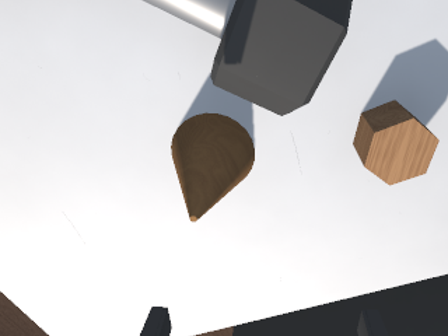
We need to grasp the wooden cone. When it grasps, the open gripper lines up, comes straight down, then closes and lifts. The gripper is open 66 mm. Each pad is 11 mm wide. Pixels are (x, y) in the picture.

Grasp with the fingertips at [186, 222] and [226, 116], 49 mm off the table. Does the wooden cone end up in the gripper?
Yes
